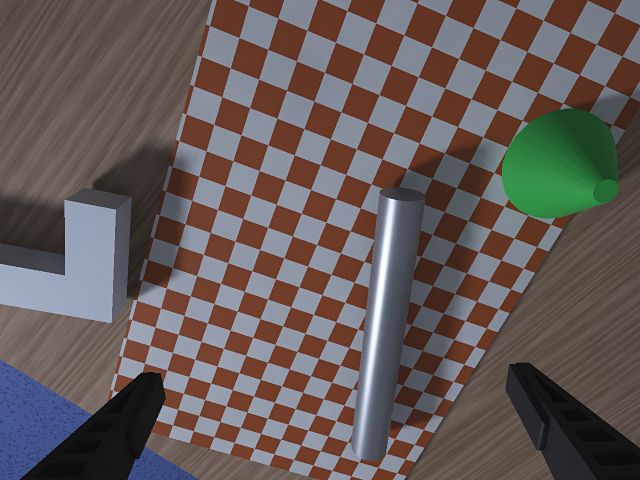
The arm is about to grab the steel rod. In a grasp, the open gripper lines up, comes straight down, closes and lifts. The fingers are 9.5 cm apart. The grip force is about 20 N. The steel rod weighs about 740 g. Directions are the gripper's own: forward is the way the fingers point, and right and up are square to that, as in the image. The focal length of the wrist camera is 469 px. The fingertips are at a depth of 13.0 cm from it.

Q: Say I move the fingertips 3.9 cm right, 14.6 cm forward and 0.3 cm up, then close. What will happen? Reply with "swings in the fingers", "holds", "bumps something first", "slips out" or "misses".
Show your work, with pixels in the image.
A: Open fingertips: [313, 203] and [483, 197]
Their height above the table: 1.2 cm
Way in: clear.
The fingers overlap it by 1.3 cm from their tips.
Width at the pads: 2.5 cm
Once gripped, the pads press on it about 5° from head-on.
Weight: about 740 g
Center of mass: [383, 335], 9.1 cm horizontally from the middle of where it's gripped
That's more twist than the pads can resist.
Answer: swings in the fingers

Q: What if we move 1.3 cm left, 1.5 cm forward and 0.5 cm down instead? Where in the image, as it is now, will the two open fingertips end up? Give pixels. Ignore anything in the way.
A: [139, 364] and [443, 356]

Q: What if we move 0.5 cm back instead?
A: [157, 398] and [513, 389]
